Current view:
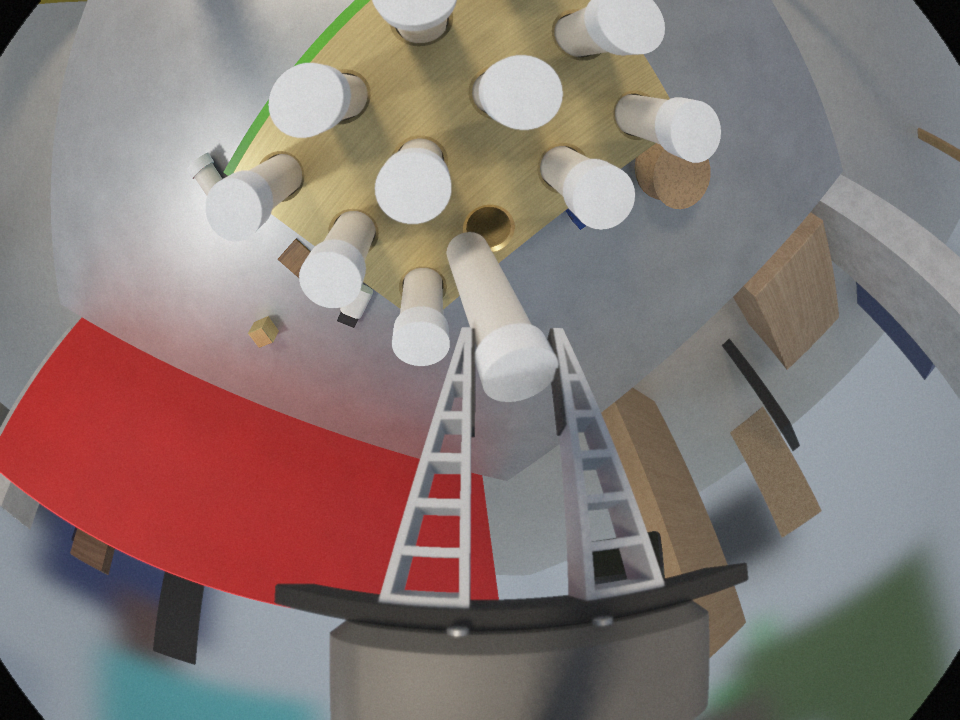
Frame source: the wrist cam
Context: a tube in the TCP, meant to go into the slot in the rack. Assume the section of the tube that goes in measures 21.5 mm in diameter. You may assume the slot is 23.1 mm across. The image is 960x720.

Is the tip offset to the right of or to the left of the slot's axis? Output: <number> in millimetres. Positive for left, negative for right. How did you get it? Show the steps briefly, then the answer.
Tip at [467, 250], slot at [489, 228]
Gap along the axis ≈ 3.6 mm
Pushed straight in, it lands at [466, 247]
Its miss has a component of 26.6 px left
Scale that way ≈ 1.95 px/mm
Offset = 26.6 / 1.95 = 13.6 mm
So: 13.6

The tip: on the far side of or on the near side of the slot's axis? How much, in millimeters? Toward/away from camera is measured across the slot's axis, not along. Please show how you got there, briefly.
Tip at [467, 250], slot at [489, 228]
Gap along the axis ≈ 3.6 mm
Pushed straight in, it lands at [466, 247]
Its miss has a component of 12.2 px to the far side
Scale that way ≈ 1.75 px/mm
Offset = 12.2 / 1.75 = 7.0 mm
So: 7.0 mm to the far side

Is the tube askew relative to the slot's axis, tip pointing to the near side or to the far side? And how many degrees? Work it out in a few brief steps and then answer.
If it were straight, the tube would be seen about 26° from end-on
It's seen about 30° from end-on
Its tail end leans 30 - 26 = 4° to the far side, so its tip points to the near side
So: 4° to the near side
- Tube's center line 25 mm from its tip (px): [478, 275]
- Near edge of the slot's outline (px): [483, 208]
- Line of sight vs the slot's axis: 23°
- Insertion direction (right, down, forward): [-0.10, -0.68, 0.73]
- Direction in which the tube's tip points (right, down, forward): [-0.22, -0.69, 0.69]
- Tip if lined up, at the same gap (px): [490, 231]
